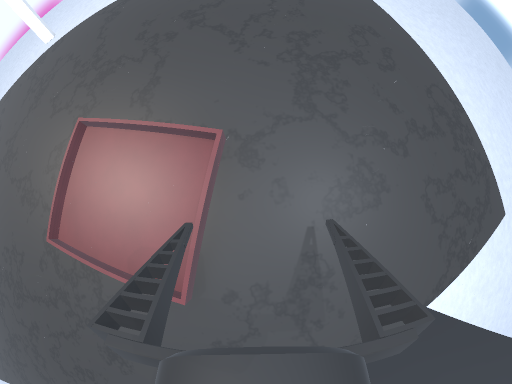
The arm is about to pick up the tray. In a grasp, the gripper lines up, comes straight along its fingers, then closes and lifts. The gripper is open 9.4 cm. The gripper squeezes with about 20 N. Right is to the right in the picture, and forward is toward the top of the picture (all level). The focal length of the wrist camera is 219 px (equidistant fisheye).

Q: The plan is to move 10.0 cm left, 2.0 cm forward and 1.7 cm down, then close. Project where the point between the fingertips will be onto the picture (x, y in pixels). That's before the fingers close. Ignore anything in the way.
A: (142, 198)

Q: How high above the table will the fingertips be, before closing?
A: 0.9 cm

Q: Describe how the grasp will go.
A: A finger hits the tray on the way in.

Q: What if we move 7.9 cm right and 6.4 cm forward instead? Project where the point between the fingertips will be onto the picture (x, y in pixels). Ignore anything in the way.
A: (357, 140)

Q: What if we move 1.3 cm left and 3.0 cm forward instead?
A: (241, 181)

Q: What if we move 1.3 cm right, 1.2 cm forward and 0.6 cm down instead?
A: (276, 208)
